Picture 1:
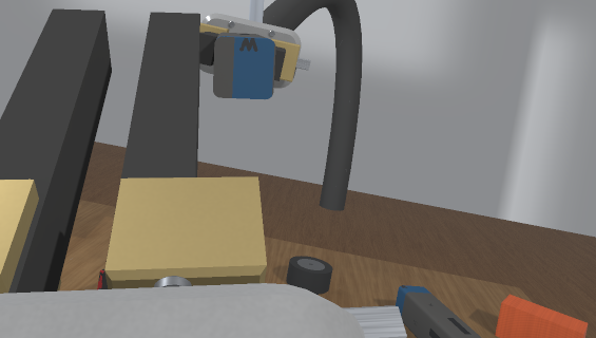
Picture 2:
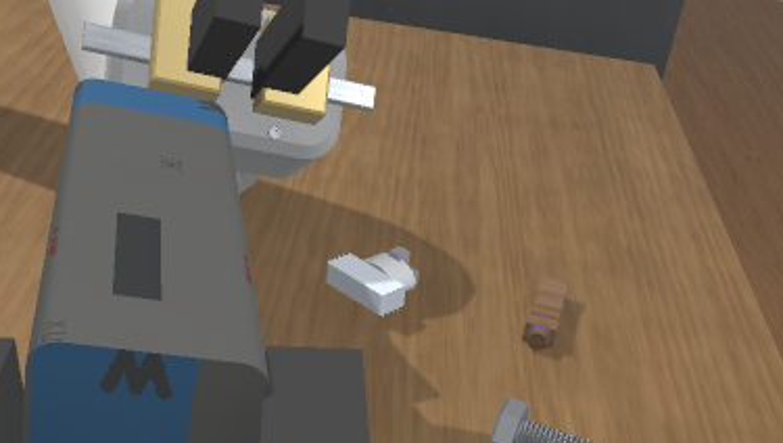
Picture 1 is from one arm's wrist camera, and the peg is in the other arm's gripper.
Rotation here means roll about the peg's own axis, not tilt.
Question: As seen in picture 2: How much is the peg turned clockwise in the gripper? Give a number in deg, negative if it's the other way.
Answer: +10
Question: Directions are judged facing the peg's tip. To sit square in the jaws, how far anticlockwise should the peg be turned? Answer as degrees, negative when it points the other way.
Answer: -10
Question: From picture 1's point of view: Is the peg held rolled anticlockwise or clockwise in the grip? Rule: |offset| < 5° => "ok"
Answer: Anticlockwise
